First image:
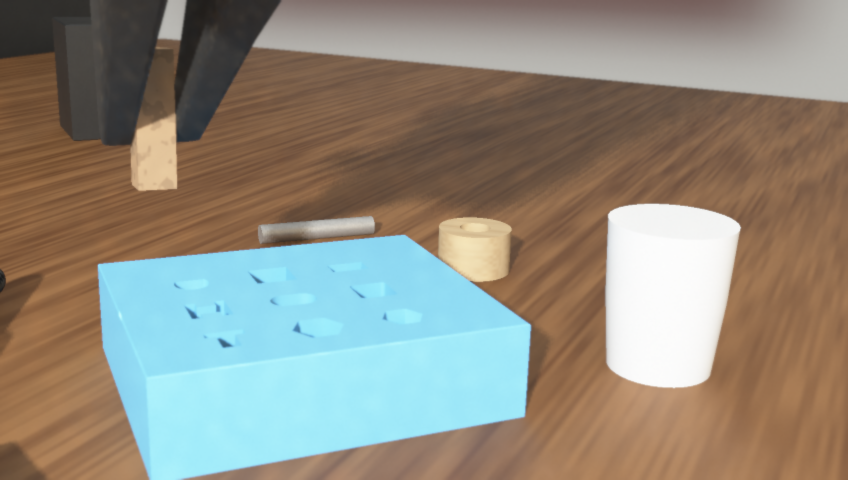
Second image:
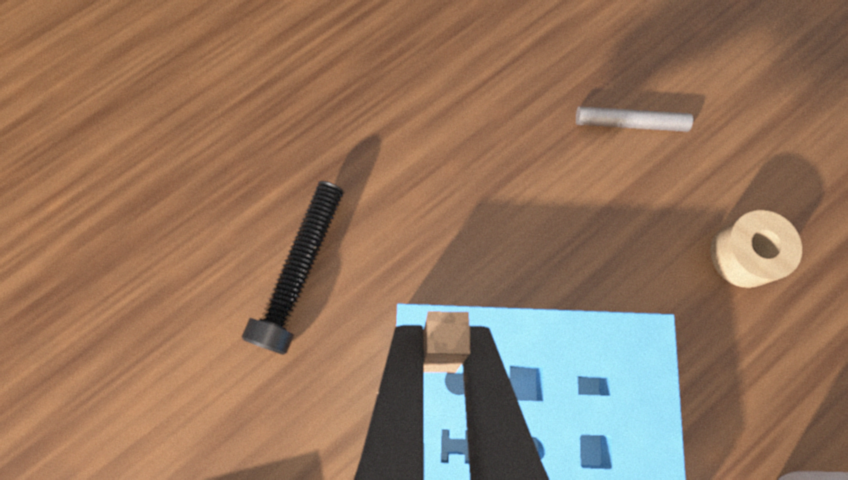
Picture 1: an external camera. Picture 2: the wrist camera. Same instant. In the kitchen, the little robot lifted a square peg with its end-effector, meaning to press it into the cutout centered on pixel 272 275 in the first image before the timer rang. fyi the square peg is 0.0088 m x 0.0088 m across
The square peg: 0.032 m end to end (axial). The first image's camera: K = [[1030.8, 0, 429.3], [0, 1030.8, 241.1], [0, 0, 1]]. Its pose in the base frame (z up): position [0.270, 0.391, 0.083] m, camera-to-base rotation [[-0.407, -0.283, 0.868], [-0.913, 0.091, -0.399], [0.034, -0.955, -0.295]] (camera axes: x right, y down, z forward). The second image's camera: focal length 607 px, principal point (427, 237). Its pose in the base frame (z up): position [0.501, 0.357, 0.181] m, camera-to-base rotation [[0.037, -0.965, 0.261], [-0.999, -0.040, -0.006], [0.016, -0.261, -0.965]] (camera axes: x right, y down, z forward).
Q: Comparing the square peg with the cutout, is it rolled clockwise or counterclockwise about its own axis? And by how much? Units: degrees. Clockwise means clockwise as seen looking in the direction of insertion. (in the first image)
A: 2 degrees counterclockwise

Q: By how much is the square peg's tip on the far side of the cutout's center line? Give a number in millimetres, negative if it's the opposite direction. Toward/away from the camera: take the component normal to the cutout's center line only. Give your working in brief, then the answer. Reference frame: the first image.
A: Tip at (154, 186), cutout at (272, 275)
Gap along the axis ≈ 23.3 mm
Pushed straight in, it lands at (158, 279)
Its miss has a component of 0.6 px towards the camera
Scale that way ≈ 1.33 px/mm
Offset = 0.6 / 1.33 = 0.5 mm
Answer: -0.5

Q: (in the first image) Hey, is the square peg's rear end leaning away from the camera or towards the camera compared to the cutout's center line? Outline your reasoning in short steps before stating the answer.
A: If it were straight, the square peg would be seen about 76° from end-on
It's seen about 80° from end-on
Its rear end leans 80 - 76 = 4° away from the camera, so its tip points towards the camera
Answer: Away
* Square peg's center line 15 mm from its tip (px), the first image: (152, 123)
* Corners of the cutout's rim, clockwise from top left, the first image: (247, 271), (285, 266), (297, 279), (257, 283)
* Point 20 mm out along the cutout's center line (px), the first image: (271, 197)
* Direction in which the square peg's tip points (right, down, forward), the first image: [-0.03, 0.98, 0.22]
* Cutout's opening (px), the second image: (526, 383)
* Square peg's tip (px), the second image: (438, 355)
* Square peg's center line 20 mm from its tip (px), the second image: (444, 342)
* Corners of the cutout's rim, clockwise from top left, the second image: (509, 365), (543, 366), (543, 401), (509, 400)
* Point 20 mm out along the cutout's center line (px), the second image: (539, 381)
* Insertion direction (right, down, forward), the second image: [-0.02, 0.26, 0.97]
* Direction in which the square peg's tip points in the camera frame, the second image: [-0.05, 0.33, 0.94]
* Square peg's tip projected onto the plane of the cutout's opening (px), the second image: (435, 361)

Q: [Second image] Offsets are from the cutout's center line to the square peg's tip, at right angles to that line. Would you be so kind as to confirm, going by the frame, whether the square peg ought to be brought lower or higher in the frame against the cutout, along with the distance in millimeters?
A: Lower, 6.4 mm

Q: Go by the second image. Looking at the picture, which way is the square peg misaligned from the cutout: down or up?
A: Up
